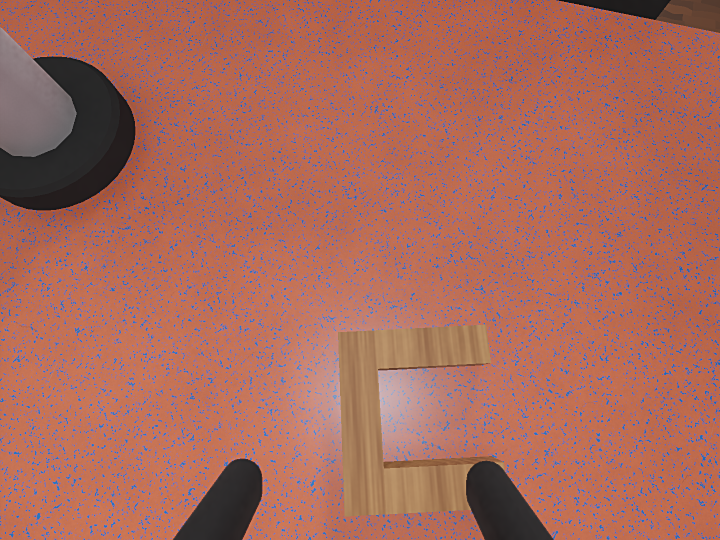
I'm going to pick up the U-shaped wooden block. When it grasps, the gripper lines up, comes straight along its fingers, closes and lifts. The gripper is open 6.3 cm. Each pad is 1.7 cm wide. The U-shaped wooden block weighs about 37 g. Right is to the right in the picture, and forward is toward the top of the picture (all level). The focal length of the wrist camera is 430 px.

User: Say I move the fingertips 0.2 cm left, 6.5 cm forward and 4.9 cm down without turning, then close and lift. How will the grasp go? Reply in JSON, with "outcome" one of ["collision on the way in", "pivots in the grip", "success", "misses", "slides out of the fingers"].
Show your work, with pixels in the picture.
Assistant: Open fingertips: (291, 308) and (427, 309)
Their height above the table: 2.4 cm
Way in: clear.
Between the pads: nothing. They close 1.3 cm to the side of it.
Answer: {"outcome": "misses"}

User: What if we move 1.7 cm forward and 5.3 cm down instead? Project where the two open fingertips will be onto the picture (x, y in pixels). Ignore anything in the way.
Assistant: (293, 417) and (435, 418)

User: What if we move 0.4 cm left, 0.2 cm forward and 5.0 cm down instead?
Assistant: (282, 454) and (429, 456)
